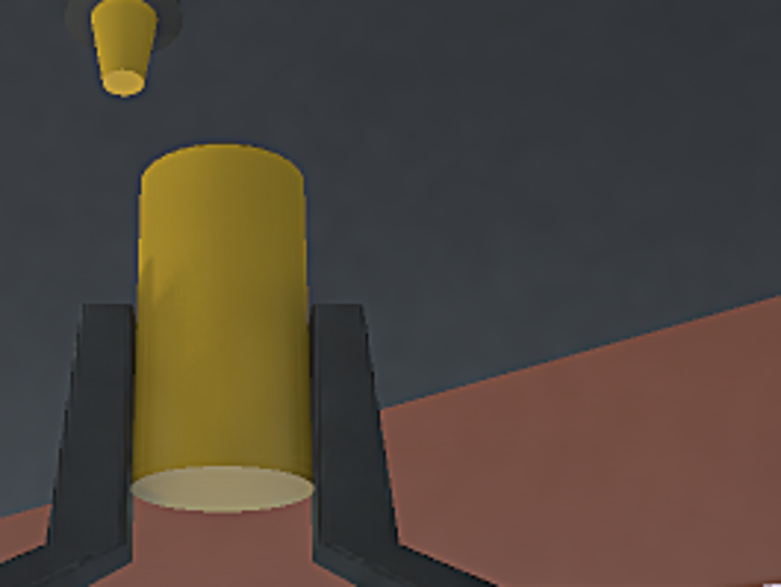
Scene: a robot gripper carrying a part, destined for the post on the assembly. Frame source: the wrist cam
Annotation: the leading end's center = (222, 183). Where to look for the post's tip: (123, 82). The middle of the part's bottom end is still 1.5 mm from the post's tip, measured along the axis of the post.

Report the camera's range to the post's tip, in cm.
10.5 cm
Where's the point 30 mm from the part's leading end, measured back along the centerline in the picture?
(222, 478)
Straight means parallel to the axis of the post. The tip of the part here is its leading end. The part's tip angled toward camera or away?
toward
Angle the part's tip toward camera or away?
away
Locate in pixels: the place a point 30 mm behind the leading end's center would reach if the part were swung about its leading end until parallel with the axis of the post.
(232, 471)
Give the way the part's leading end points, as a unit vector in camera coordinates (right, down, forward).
[0.00, -0.91, 0.41]
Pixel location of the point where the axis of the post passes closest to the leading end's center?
(123, 96)
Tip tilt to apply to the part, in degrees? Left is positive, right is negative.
+1.6°
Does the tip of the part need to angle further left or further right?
Further left
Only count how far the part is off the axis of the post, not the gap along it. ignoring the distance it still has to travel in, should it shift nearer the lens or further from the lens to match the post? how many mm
nearer the lens, 14 mm
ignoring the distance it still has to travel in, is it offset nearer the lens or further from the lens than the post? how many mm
further from the lens, 14 mm
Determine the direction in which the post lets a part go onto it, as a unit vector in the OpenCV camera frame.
[-0.03, -0.88, 0.47]
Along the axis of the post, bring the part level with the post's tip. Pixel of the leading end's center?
(222, 171)
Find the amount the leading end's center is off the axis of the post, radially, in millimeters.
17 mm
